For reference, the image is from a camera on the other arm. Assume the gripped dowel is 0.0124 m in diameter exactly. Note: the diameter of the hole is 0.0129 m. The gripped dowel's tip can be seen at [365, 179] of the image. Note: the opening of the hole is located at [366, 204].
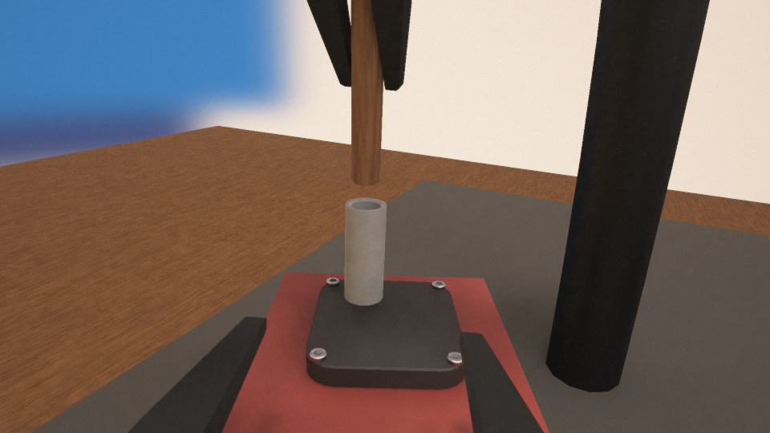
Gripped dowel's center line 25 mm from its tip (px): [366, 124]
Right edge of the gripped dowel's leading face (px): [380, 179]
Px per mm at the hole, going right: 2.3
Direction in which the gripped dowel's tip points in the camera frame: [-0.03, 0.84, 0.54]
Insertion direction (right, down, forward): [-0.04, 0.94, 0.35]
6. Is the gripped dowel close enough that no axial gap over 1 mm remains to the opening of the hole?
No
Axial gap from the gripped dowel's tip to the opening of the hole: 9 mm
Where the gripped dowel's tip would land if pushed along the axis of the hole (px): [365, 199]
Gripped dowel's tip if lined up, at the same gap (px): [366, 182]
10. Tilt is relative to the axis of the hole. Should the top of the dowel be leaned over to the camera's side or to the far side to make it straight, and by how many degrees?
To the far side, 12 degrees.
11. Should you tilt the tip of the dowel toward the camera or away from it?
toward
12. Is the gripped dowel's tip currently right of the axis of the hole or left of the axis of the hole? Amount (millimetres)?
0 mm
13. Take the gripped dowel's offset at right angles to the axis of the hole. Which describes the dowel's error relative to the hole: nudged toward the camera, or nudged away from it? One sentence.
It's nudged away from the camera.
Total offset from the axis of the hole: 6 mm
